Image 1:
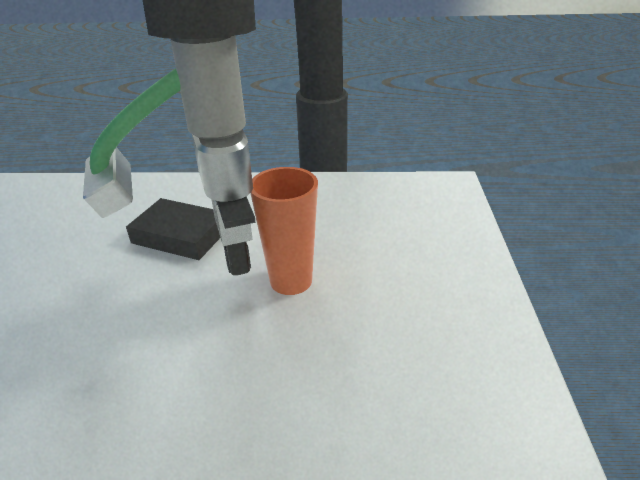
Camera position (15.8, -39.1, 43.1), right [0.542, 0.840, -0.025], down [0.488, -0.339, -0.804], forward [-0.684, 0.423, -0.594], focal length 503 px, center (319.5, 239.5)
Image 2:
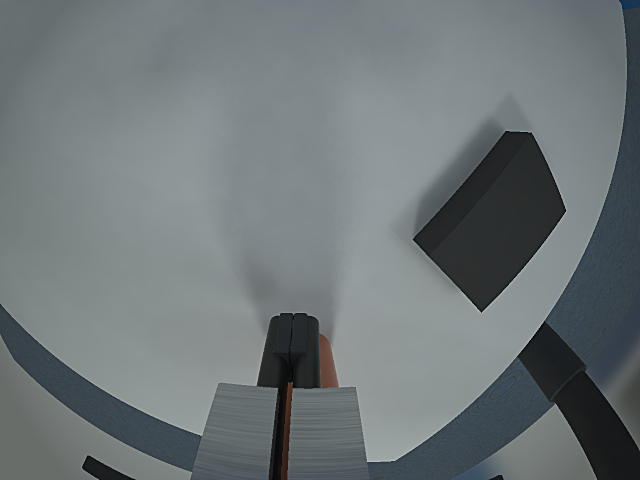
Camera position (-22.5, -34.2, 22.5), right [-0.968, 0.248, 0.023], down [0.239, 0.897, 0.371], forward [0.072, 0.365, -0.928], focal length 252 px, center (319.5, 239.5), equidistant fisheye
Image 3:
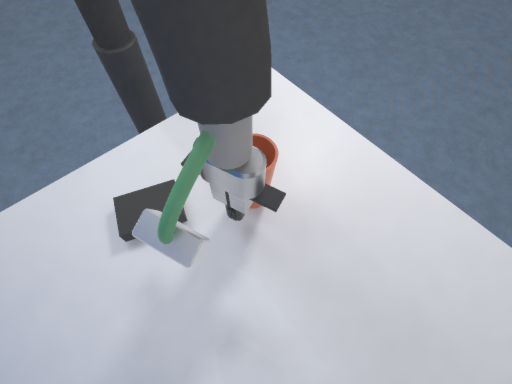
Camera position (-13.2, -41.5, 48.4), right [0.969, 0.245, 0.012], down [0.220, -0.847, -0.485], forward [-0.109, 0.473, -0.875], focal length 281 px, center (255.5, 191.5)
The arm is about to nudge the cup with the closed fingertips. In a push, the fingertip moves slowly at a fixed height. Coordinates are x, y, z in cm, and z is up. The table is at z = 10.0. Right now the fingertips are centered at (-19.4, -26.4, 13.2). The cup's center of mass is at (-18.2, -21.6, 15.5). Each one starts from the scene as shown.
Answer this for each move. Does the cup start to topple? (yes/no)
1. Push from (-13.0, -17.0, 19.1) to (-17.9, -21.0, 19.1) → yes
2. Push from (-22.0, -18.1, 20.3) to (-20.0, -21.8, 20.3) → yes
